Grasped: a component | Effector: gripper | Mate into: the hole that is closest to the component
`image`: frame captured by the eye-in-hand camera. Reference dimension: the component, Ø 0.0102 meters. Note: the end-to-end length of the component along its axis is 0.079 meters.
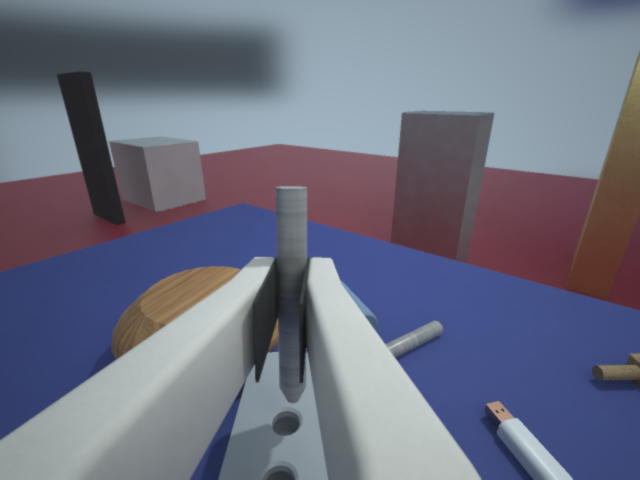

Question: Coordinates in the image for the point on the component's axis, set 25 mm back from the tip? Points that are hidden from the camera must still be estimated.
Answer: (292, 338)
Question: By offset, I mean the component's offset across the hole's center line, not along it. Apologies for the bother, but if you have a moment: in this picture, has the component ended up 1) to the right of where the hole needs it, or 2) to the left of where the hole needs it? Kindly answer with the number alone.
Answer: 1
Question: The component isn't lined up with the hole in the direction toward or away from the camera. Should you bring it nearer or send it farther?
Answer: Farther
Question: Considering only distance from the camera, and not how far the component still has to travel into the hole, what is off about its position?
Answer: It is too close to the camera
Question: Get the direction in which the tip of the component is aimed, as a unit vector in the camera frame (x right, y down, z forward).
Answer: [-0.01, 0.98, 0.22]
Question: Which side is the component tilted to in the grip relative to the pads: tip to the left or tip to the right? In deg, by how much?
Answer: 0°
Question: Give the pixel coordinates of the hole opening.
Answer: (285, 421)
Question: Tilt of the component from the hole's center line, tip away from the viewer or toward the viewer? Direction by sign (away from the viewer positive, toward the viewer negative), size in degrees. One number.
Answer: -10
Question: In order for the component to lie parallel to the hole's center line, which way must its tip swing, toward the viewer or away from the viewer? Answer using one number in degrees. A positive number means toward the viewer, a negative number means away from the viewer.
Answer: -10
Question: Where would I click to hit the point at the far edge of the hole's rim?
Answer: (285, 409)
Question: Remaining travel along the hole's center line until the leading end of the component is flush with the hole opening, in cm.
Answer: 1.2 cm
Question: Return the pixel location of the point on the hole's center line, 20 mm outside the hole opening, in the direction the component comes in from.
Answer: (283, 382)
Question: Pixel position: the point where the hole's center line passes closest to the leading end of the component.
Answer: (284, 397)
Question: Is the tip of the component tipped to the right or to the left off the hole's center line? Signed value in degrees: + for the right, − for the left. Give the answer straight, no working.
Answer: -2
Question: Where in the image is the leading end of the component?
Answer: (293, 399)
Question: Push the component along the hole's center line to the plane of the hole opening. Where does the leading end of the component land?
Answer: (294, 422)
